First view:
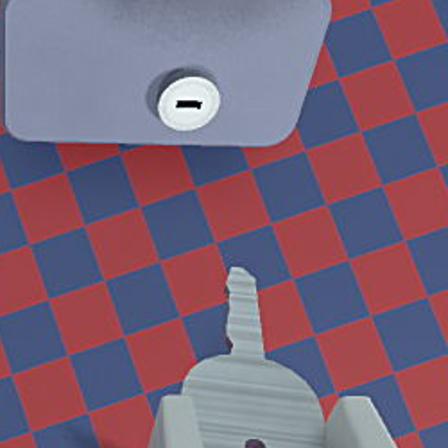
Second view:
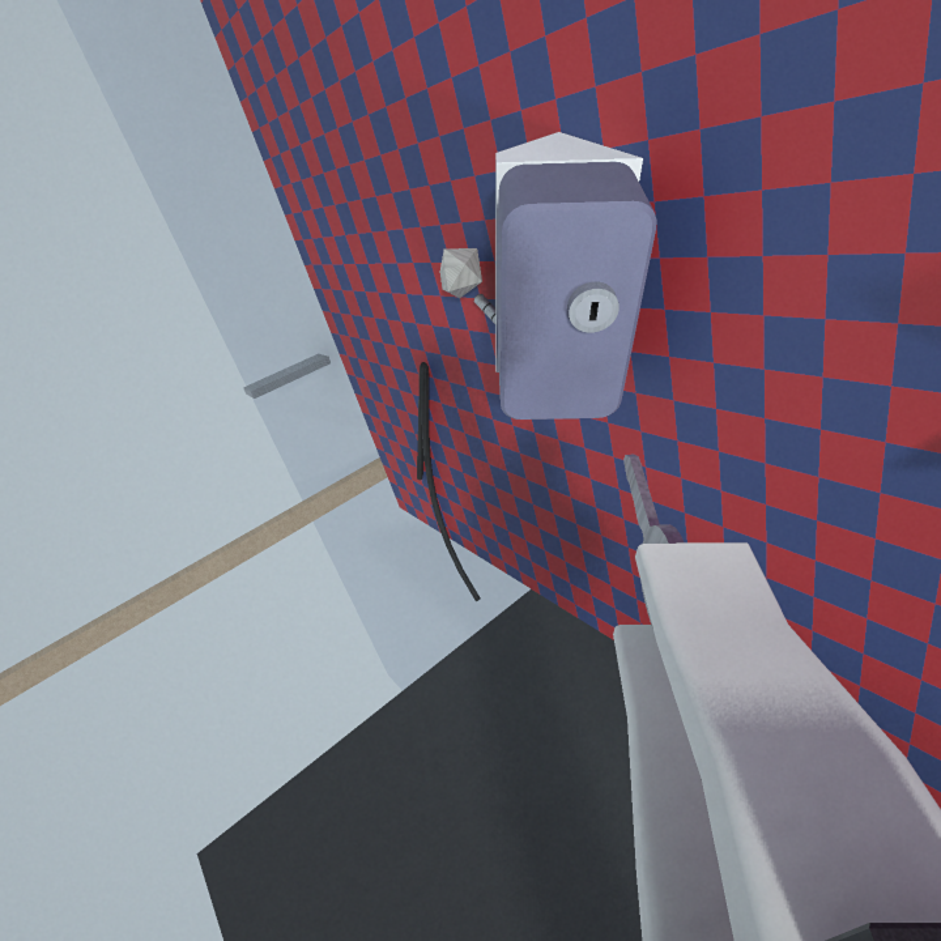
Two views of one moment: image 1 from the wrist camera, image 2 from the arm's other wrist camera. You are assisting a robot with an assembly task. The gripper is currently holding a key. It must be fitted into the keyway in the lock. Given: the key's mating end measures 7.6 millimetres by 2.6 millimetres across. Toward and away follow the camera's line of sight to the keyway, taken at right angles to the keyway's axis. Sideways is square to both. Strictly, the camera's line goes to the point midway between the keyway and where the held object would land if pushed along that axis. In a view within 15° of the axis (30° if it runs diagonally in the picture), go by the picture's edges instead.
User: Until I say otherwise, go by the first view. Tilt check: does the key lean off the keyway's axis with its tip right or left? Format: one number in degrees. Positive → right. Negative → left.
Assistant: 7
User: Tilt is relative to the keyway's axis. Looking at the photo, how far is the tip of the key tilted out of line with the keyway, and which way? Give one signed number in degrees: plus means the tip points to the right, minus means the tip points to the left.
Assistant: 7°
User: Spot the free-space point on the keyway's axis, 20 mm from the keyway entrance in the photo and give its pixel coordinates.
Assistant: x=198, y=140
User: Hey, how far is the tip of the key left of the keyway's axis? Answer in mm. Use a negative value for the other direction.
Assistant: -0.3
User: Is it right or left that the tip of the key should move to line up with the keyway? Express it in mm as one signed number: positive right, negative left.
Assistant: -0.3
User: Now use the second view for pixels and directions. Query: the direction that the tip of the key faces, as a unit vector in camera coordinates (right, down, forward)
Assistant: [-0.06, -0.79, 0.61]
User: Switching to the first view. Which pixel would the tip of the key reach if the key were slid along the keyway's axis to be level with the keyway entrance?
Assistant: x=189, y=101
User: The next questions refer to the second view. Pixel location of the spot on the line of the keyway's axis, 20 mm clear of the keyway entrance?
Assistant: x=602, y=342
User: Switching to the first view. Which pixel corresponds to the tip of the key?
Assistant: x=235, y=271
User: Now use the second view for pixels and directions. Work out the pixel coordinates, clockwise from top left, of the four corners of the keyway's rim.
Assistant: x=591, y=301, x=599, y=301, x=596, y=320, x=588, y=320
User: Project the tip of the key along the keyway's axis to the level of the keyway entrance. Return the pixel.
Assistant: x=591, y=311
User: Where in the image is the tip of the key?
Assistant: x=628, y=457
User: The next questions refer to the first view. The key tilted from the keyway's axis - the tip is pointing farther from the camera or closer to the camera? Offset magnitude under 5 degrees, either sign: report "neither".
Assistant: neither
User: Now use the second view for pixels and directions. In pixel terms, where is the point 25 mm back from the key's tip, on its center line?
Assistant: x=651, y=532
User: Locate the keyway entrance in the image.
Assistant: x=593, y=311
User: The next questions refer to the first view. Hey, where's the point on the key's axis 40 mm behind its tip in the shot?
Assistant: x=250, y=419
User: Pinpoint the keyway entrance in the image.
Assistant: x=188, y=104
